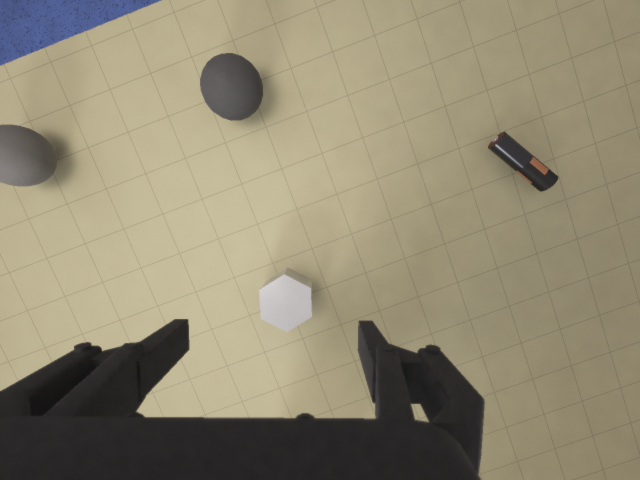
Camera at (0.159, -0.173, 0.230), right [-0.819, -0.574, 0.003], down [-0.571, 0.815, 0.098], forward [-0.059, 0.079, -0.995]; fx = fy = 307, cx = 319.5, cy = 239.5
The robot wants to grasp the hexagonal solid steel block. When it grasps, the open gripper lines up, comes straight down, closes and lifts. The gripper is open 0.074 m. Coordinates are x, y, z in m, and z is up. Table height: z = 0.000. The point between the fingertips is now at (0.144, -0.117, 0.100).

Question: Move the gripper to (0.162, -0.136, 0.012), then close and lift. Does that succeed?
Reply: No.
